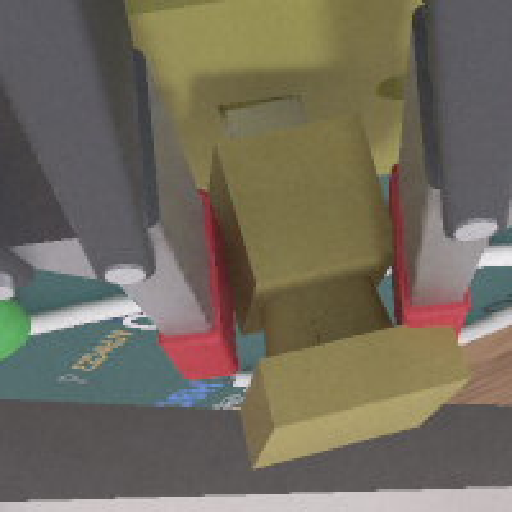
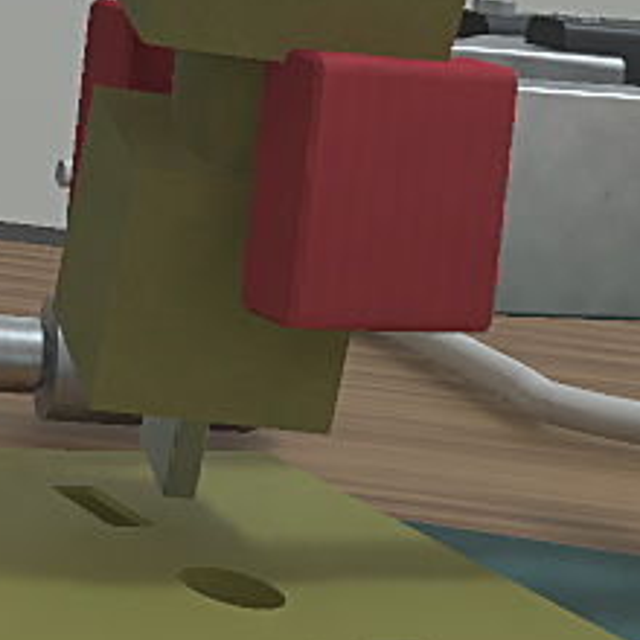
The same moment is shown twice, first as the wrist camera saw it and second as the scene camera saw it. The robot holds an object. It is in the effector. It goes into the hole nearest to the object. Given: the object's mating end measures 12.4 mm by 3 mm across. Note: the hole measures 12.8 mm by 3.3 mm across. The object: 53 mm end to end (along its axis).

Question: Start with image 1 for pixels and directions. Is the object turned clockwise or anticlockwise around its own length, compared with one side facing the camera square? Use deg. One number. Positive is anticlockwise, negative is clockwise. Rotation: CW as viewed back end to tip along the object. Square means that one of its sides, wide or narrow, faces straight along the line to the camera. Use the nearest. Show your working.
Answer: Across its tip, its midline runs from [225, 116] to [296, 102]
Square to the camera, that would run from [225, 122] to [296, 95]
So it's rolled about 17° clockwise
Final answer: -17
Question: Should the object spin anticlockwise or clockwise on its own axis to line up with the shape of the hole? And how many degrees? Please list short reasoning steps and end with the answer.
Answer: Across its tip, its midline runs from [225, 116] to [296, 102]
Matched to the hole, that would run from [225, 121] to [296, 96]
So it's rolled about 14° clockwise
Final answer: Anticlockwise, 14°
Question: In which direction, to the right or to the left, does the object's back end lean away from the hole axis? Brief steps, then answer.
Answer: Tip at [260, 109]
50 mm back along its center line: [349, 411]
If it were straight, that would be at [289, 424]
The difference has a component of 61.0 px to the right
At about 6.33 px/mm, that's 61.0 / 6.33 = 9.6 mm
Its back end leans asin(9.6 / 50) = 11° that way, so its tip points to the left
Final answer: Right
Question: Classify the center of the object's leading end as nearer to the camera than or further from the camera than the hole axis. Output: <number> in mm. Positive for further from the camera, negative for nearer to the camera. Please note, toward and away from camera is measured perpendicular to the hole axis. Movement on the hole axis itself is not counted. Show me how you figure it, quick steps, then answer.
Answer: Image 1: tip at [260, 109], hole at [258, 107]
Image 2: tip at [166, 468], hole at [101, 505]
Let g be the gap along the axis, d the offset away from image 1's camera, and s the offset to the right in image 1
s ≈ 0.4 mm
In image 1 it looks 0.3 mm out along the axis: 0.88 g + 0.48 d = 0.3
In image 2 it looks 5.4 mm across the axis (right is positive): -0.92 d + 0.39 s = 5.4
Solving: g = 3.4 mm, d = -5.7 mm
Final answer: -5.7
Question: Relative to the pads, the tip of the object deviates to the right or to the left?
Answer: Left
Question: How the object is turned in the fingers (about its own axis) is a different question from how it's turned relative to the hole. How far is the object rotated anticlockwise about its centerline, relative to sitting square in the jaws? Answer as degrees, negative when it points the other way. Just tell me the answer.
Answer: -14
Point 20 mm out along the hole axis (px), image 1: [269, 228]
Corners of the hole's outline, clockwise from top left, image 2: [55, 486], [88, 486], [149, 524], [115, 525]
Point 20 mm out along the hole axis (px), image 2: [126, 280]
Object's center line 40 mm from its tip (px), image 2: [251, 40]
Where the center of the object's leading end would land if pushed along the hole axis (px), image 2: [162, 507]
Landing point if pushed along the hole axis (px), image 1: [258, 87]
